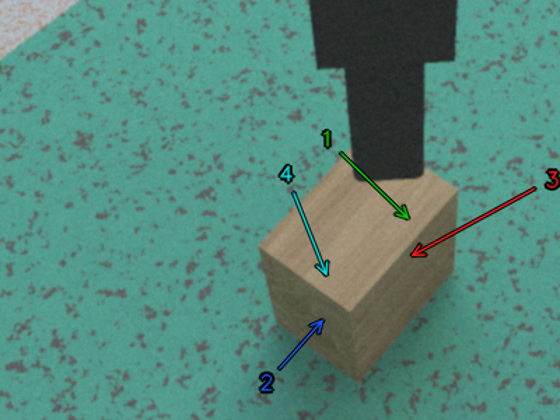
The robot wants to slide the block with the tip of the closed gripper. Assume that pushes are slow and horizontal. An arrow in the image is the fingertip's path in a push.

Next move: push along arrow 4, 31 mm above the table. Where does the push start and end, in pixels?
From [293, 192] to [326, 274]

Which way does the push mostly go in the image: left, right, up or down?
down

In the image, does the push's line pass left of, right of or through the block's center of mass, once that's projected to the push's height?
Left of it

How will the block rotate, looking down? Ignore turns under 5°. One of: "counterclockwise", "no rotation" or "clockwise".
counterclockwise
